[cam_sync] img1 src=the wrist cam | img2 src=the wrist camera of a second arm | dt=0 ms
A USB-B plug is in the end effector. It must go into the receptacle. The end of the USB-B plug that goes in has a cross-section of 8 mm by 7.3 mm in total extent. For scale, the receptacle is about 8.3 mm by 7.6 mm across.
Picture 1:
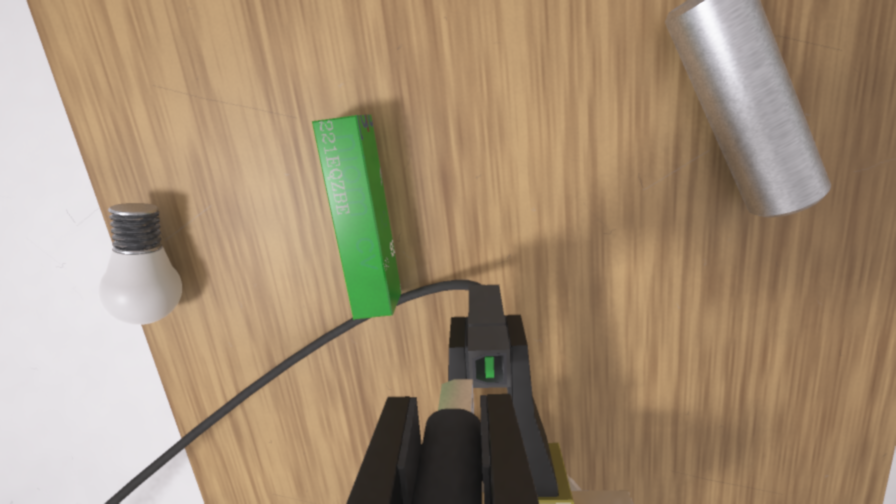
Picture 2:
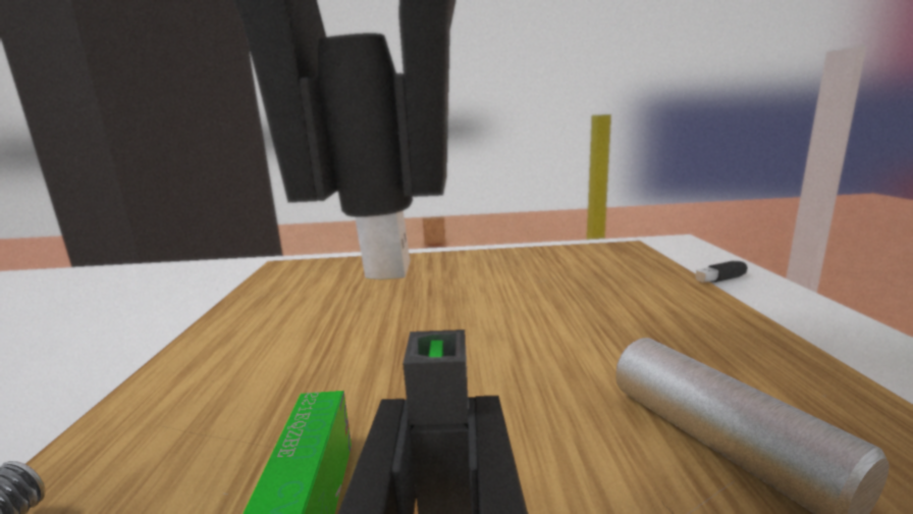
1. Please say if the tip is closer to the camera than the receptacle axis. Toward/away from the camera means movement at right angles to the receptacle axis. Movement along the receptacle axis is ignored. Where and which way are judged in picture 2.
No
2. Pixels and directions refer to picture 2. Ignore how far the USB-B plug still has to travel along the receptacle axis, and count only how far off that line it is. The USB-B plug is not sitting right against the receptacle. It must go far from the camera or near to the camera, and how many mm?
Near to the camera, by 4.2 mm.
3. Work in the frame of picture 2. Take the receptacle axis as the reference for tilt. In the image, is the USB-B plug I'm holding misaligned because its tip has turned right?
Yes
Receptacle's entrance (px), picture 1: (489, 369)
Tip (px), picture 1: (457, 393)
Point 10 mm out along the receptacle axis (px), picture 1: (491, 392)
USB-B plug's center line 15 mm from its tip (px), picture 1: (453, 440)
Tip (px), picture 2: (388, 271)
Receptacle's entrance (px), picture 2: (435, 345)
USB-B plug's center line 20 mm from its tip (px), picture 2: (371, 161)
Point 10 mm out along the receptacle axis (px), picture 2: (432, 296)
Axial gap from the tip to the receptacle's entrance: 13.9 mm
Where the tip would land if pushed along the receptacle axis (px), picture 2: (395, 338)
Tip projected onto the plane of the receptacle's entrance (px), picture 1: (459, 360)
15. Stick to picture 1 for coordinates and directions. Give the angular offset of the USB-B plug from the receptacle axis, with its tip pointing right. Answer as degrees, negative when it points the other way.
2
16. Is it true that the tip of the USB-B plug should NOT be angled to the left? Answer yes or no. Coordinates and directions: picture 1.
no
